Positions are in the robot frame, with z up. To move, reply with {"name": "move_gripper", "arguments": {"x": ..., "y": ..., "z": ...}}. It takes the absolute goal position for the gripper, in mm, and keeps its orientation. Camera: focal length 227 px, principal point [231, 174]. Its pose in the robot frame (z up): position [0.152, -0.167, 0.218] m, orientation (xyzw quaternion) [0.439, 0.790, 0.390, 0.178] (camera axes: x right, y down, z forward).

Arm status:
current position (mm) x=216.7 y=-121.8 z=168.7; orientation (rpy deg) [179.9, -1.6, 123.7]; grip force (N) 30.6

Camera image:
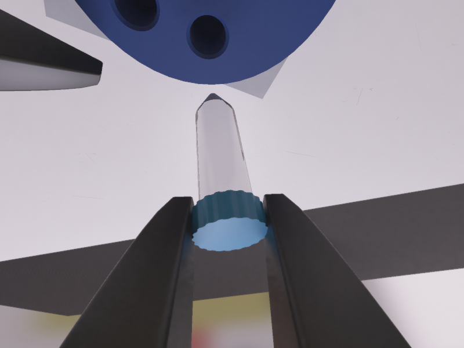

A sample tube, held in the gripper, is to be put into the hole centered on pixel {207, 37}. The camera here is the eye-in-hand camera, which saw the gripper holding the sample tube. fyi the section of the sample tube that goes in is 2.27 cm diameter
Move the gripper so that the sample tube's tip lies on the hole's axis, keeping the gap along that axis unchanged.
{"name": "move_gripper", "arguments": {"x": 198.6, "y": -135.5, "z": 168.7}}
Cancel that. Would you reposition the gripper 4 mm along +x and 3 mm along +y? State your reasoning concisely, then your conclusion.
Now at x=216.7 y=-121.8 z=168.7
Move by x=4.0 y=3.0 z=0.0
x: 216.7 + 4.0 = 220.7
y: -121.8 + 3.0 = -118.8
z: 168.7 + 0.0 = 168.7
So: {"name": "move_gripper", "arguments": {"x": 220.7, "y": -118.8, "z": 168.7}}
